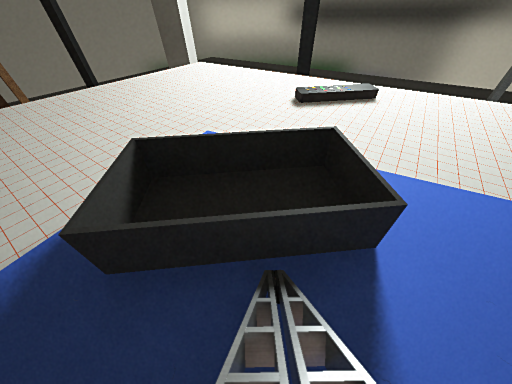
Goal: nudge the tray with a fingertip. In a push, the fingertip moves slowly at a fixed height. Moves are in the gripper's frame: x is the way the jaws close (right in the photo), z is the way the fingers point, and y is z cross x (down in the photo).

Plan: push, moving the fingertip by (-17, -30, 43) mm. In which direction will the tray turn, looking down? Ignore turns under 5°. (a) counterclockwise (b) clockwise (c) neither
c

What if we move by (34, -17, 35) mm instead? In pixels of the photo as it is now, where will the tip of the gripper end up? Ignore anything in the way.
(313, 232)

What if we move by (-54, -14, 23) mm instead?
(197, 244)

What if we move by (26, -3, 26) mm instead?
(305, 254)

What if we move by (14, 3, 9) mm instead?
(293, 273)

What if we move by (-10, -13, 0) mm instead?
(257, 259)
